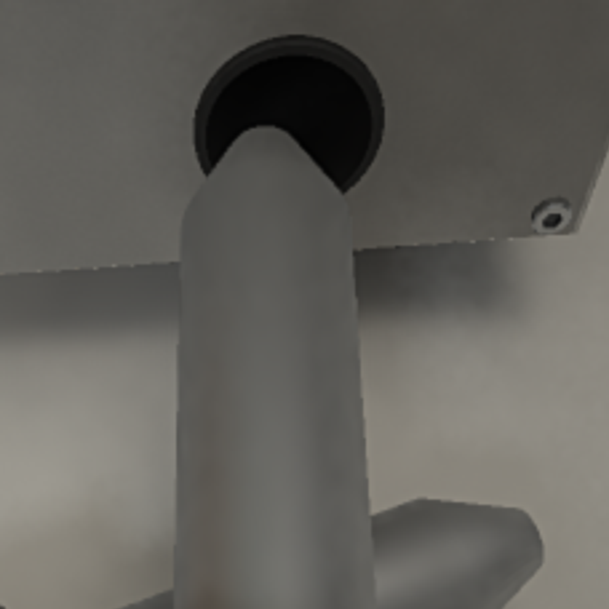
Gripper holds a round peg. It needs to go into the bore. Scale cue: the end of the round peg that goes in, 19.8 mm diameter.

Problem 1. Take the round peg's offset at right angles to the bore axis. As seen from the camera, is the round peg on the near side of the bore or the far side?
near
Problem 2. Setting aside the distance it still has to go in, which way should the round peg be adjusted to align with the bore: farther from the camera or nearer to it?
Farther
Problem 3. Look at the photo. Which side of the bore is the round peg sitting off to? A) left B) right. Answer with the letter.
A
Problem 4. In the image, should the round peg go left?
No
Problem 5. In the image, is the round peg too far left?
Yes
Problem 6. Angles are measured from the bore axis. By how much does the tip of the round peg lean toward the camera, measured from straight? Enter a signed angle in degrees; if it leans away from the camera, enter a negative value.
3°
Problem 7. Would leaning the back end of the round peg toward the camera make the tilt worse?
No
